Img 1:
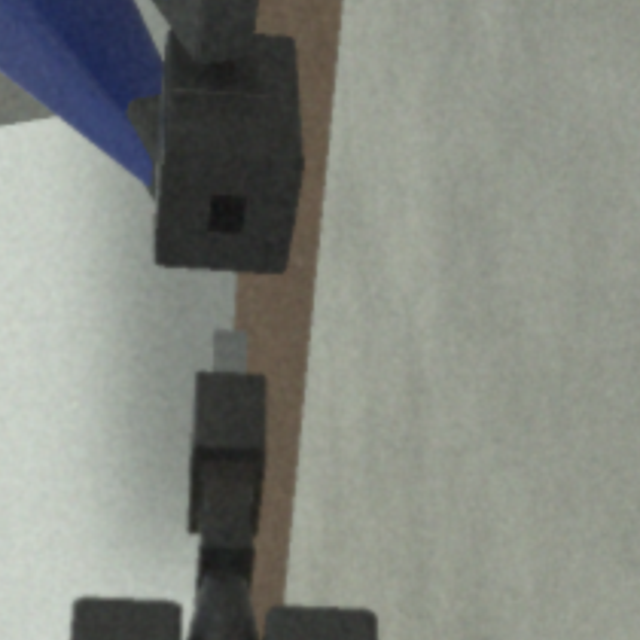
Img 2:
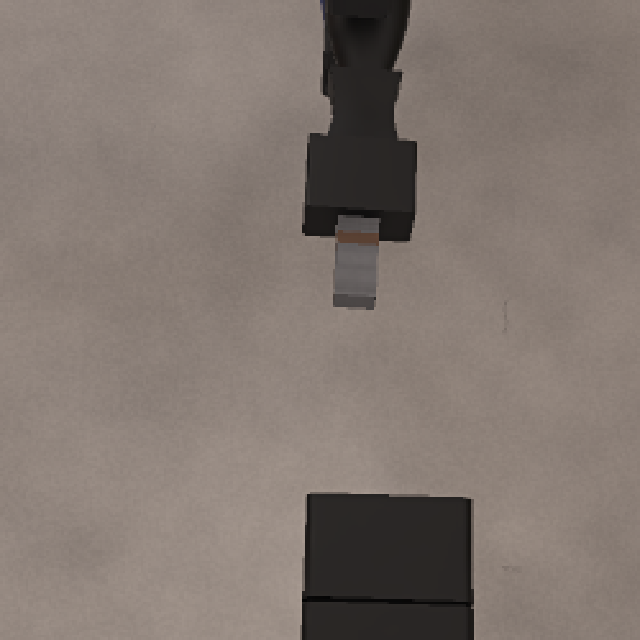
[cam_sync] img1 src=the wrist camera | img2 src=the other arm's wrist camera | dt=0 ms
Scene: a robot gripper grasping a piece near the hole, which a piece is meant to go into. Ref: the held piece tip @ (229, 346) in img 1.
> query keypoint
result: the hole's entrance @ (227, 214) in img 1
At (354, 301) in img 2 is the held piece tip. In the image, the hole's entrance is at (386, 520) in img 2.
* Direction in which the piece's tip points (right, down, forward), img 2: [-0.04, 0.94, -0.33]
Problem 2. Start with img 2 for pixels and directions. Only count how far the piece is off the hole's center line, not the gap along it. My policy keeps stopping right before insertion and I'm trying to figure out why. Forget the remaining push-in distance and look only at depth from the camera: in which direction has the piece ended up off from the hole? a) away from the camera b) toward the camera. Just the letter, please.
b
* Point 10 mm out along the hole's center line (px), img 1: (228, 273)
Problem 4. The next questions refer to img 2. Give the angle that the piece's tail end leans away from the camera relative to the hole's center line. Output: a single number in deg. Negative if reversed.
-1
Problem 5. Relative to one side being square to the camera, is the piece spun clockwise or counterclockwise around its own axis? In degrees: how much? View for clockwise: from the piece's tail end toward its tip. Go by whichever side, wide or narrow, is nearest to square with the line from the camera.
Unclear from this view: probably between 11 degrees clockwise and 18 degrees counterclockwise. A closer look or another angle would help.
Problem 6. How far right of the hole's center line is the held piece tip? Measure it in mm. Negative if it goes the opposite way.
-3.9
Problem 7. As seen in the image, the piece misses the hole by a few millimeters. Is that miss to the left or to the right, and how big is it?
To the left, 3.9 mm
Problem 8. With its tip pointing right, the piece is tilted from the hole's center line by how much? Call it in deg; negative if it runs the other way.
-1
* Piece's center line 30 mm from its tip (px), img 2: (364, 74)
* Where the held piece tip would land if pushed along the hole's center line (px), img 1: (226, 186)
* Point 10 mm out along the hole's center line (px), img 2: (387, 433)
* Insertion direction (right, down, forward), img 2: [-0.03, 0.93, -0.36]
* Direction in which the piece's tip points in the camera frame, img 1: [0.04, -0.72, 0.69]
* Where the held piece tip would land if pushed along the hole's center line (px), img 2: (348, 517)
